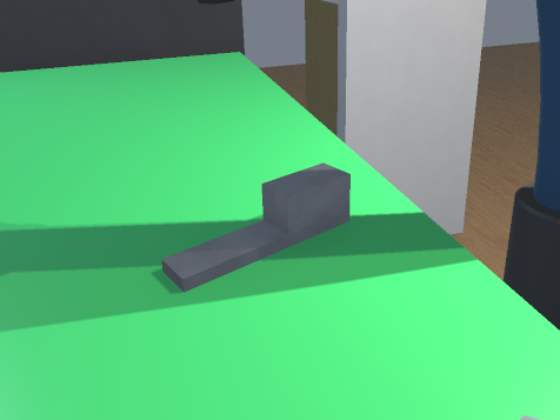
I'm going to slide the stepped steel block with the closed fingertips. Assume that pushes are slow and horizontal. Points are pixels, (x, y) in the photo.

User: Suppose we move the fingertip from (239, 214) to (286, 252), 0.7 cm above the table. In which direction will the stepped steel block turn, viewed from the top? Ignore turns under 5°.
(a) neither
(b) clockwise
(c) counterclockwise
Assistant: c
